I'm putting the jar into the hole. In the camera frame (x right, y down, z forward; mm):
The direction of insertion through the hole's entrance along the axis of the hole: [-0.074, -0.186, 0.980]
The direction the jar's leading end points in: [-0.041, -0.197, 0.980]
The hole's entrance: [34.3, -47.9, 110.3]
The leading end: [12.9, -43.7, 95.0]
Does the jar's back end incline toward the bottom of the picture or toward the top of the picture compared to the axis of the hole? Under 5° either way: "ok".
ok
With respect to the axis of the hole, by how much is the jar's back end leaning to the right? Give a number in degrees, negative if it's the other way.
-1.9
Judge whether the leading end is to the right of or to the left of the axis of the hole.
left
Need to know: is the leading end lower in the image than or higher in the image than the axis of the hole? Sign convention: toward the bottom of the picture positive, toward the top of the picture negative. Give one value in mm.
1.3
